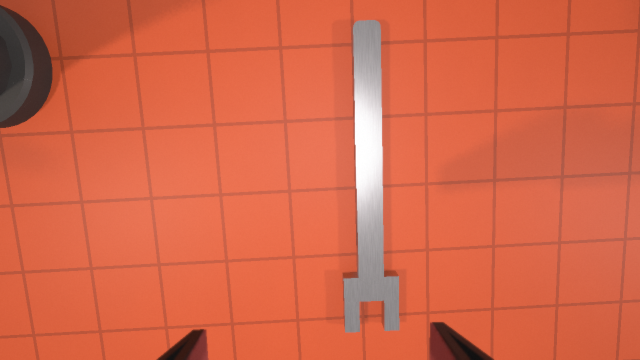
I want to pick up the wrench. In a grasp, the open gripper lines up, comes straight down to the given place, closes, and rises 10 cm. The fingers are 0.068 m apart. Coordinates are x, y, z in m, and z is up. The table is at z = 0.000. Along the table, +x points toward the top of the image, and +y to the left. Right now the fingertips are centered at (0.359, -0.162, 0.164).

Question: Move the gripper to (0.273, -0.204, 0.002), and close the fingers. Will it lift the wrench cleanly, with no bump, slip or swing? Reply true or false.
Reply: false

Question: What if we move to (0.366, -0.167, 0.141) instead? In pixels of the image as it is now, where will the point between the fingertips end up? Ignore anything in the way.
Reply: (331, 293)

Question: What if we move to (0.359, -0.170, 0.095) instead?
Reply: (333, 264)

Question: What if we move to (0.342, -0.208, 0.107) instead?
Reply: (412, 307)

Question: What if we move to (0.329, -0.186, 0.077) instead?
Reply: (358, 302)

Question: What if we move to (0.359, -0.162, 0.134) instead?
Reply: (318, 302)

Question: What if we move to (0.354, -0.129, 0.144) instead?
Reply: (228, 329)
